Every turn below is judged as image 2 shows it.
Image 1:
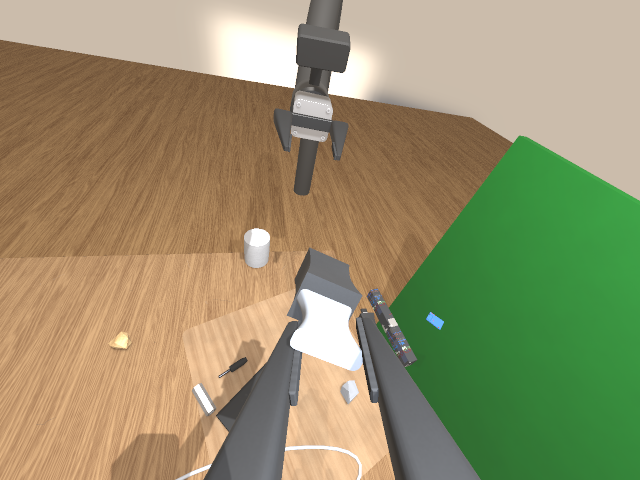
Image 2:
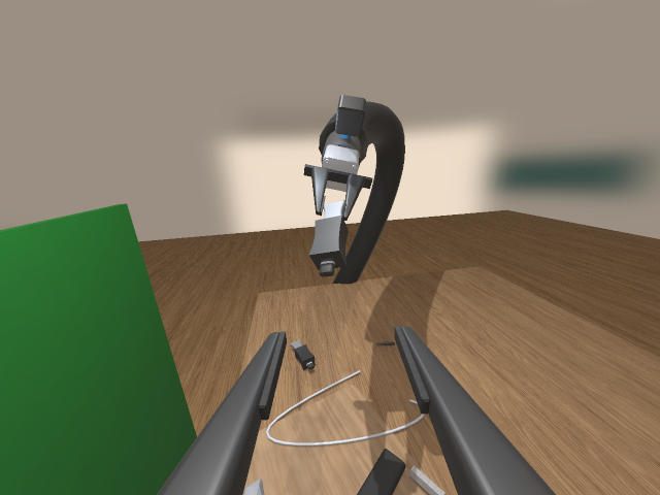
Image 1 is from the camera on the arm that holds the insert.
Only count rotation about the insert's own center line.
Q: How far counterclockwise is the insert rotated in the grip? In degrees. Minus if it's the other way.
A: 28
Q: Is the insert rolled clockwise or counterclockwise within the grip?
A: Counterclockwise
